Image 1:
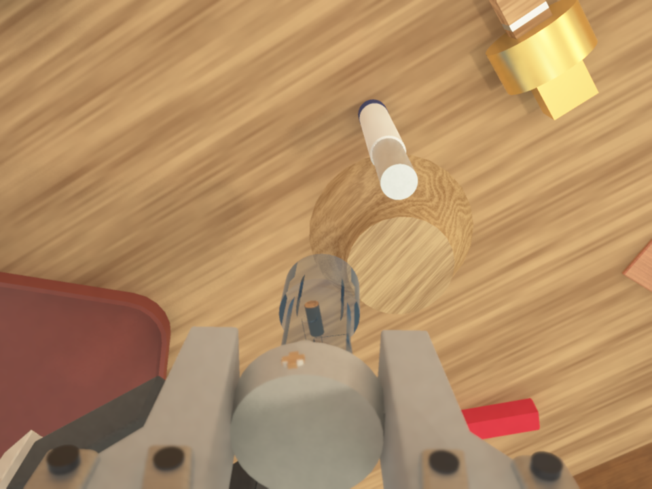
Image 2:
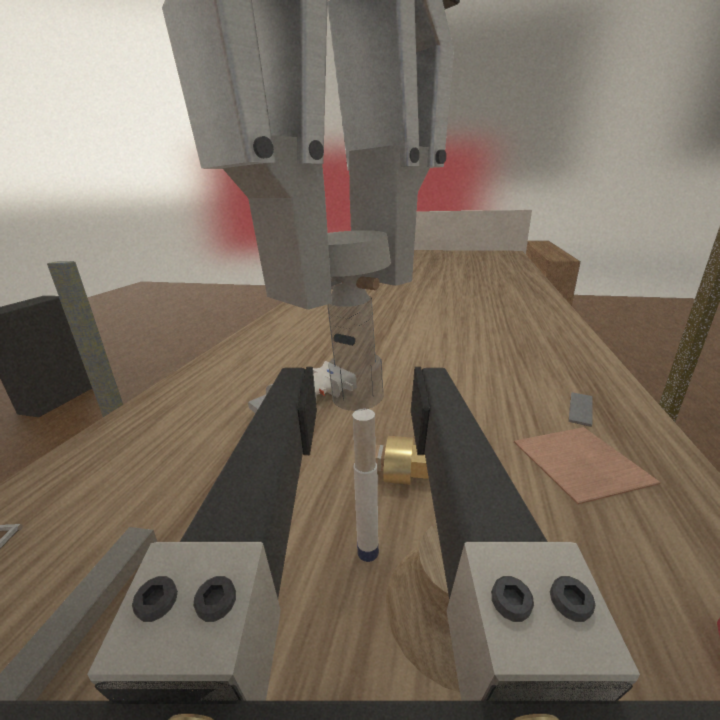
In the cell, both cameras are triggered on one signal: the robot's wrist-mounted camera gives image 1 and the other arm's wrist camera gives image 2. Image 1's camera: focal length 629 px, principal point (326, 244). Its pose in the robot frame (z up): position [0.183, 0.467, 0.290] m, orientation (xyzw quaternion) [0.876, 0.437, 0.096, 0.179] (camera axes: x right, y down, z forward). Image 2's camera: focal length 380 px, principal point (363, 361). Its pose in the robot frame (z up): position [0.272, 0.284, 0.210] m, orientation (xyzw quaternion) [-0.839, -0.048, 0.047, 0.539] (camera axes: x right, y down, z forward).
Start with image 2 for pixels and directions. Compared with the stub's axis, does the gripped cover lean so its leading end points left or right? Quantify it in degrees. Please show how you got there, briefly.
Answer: Leading end at (358, 396)
50 mm back along its center line: (347, 276)
If it were straight, that would be at (353, 274)
The difference has a component of 6.1 px left
At about 2.81 px/mm, that's 6.1 / 2.81 = 2.2 mm
Its rear end leans asin(2.2 / 50) = 3° that way, so its leading end points right
=> right, 3°
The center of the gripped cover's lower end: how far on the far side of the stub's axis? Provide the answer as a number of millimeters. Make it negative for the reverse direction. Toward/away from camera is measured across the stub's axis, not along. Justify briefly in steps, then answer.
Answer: Image 2: leading end at (358, 396), stub at (363, 414)
Image 1: leading end at (322, 287), stub at (399, 182)
Let g be the gap along the axis, d the offset away from image 2's camera, and s the offset to the right in image 2
s ≈ -2.3 mm
In image 2 it looks 7.3 mm out along the axis: 0.84 g + 0.54 d = 7.3
In image 1 it looks -30.7 mm across the axis (right is positive): 0.92 d + 0.39 s = -30.7
Solving: g = 29.5 mm, d = -32.4 mm
=> -32.4
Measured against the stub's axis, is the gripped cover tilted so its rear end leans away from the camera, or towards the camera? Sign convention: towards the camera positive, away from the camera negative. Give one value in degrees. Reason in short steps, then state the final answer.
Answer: If it were straight, the gripped cover would be seen about 60° from end-on
It's seen about 58° from end-on
Its rear end leans 60 - 58 = 2° towards the camera, so its leading end points away from the camera
=> 2
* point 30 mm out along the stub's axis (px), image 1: (412, 216)
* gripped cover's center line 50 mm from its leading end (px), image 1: (310, 395)
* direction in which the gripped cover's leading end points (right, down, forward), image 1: [0.04, -0.39, 0.92]
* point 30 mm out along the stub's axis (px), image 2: (362, 362)
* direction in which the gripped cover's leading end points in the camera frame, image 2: [0.07, 0.89, 0.44]
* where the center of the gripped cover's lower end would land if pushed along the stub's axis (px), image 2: (360, 454)
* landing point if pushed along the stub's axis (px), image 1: (321, 246)
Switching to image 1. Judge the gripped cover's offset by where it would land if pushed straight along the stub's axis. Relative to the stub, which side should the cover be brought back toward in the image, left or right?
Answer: Right
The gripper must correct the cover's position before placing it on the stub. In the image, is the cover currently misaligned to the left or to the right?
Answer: To the left
